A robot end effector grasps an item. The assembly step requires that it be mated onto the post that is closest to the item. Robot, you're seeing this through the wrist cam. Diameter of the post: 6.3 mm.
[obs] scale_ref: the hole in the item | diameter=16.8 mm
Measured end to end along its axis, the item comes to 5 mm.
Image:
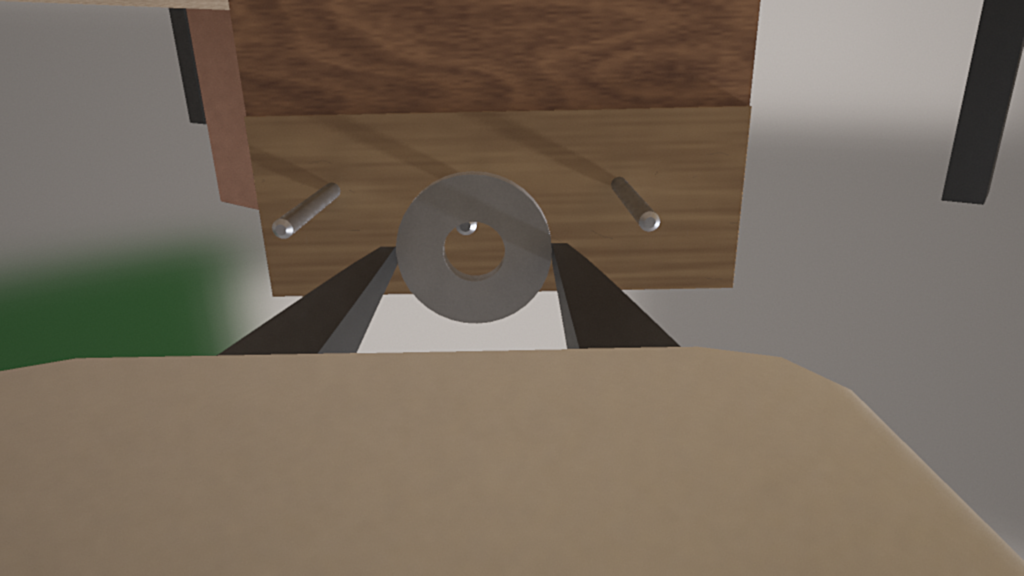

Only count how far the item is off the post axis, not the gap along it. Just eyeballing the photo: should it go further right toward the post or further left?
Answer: It should go further left.
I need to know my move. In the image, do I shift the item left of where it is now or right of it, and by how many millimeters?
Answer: Left of it, 4.0 mm
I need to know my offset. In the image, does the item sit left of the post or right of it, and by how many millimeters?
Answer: Right of it, 4.0 mm
